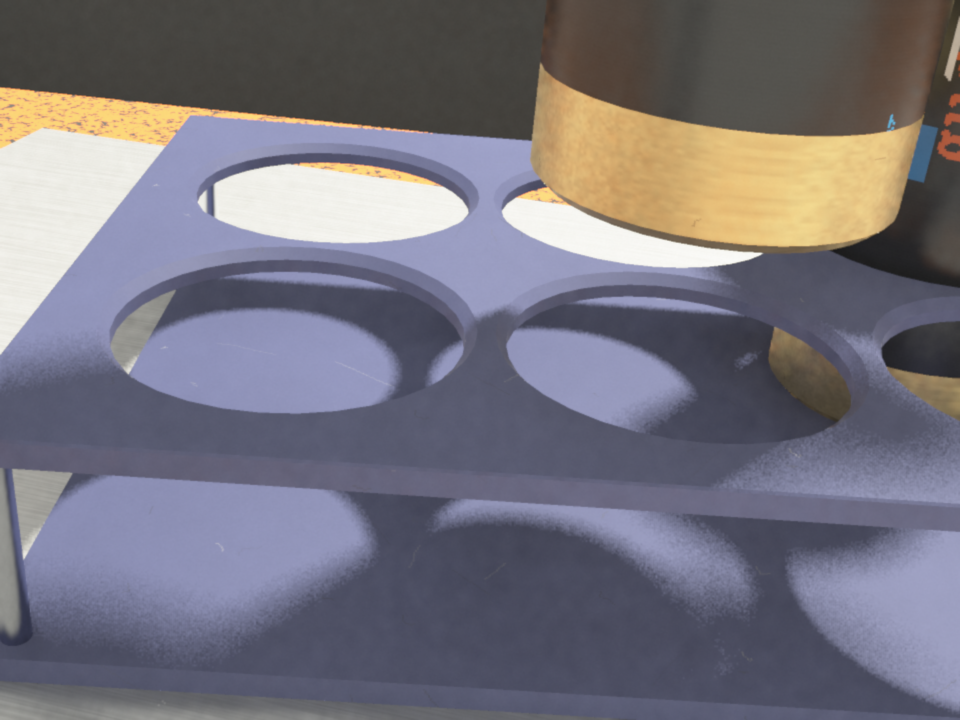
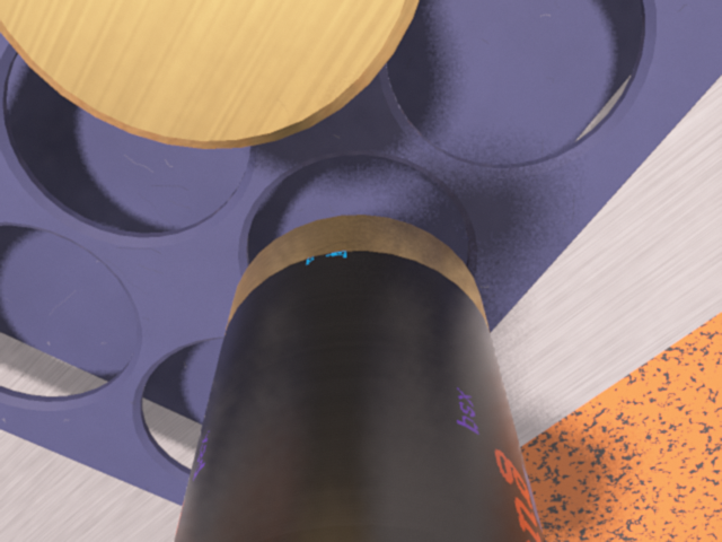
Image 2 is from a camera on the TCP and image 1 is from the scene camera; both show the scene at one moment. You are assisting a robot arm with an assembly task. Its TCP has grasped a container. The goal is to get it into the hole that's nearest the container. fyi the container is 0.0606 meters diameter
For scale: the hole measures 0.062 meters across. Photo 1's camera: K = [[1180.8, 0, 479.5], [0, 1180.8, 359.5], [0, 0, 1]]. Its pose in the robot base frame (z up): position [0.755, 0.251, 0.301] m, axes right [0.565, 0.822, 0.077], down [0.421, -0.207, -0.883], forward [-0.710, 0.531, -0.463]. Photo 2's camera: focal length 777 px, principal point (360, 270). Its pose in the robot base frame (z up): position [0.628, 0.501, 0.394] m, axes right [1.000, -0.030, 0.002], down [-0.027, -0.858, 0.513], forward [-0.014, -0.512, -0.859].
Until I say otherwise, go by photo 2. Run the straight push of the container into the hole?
Yes. It's lined up and straight, so slide it straight in.
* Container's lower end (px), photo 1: (708, 186)
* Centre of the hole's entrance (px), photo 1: (679, 346)
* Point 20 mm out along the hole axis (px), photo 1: (697, 242)
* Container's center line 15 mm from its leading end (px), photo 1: (725, 98)
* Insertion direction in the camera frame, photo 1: [-0.08, 0.88, 0.46]
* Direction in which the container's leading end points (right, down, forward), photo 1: [-0.08, 0.88, 0.47]
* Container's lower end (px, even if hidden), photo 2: (357, 322)
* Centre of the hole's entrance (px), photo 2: (357, 262)
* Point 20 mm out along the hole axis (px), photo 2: (357, 302)
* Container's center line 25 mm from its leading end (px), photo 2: (357, 388)
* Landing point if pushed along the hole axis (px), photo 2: (357, 261)
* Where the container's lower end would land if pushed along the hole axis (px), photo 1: (681, 345)
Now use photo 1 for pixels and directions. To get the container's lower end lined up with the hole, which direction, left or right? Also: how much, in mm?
0.2 mm left
